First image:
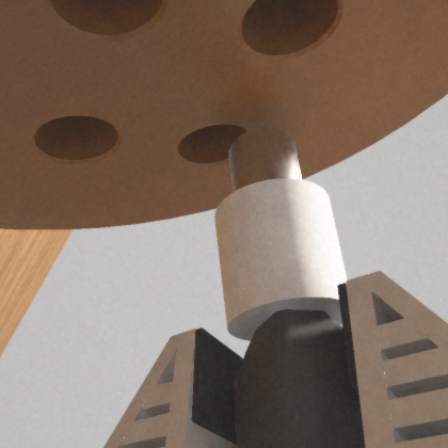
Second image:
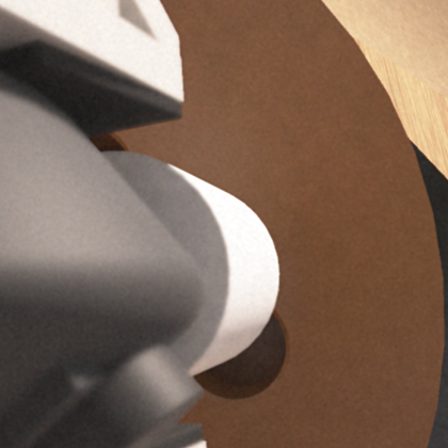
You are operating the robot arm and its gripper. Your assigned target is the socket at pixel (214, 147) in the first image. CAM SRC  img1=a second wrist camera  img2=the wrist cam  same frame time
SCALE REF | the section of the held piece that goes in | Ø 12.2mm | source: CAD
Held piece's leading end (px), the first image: (261, 149)
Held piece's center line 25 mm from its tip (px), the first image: (282, 273)
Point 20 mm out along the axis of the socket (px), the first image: (234, 242)
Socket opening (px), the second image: (234, 348)
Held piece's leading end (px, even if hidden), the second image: (221, 277)
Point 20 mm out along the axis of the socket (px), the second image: (215, 363)
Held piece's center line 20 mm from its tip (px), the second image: (168, 276)
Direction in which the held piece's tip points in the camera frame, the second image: [0.23, 0.02, 0.97]
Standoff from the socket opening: 5.0 mm
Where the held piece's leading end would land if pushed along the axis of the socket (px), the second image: (226, 278)
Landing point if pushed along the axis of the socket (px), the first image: (255, 125)
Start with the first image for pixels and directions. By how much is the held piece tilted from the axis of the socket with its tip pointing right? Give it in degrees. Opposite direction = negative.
+3.6
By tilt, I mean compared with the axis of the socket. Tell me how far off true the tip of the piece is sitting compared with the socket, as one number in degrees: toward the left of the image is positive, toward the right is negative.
-3.6°
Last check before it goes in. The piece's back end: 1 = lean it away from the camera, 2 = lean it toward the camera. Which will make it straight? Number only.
1
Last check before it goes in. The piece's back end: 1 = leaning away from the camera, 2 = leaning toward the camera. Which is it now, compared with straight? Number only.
2
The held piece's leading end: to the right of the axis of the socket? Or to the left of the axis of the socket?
Right
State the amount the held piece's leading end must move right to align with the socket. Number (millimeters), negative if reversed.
-8.5
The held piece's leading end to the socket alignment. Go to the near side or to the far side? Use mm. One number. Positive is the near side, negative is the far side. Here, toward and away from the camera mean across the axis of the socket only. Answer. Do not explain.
-4.1
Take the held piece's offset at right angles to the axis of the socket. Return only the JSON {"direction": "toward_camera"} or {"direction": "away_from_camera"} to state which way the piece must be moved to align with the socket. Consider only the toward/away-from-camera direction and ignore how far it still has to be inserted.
{"direction": "away_from_camera"}
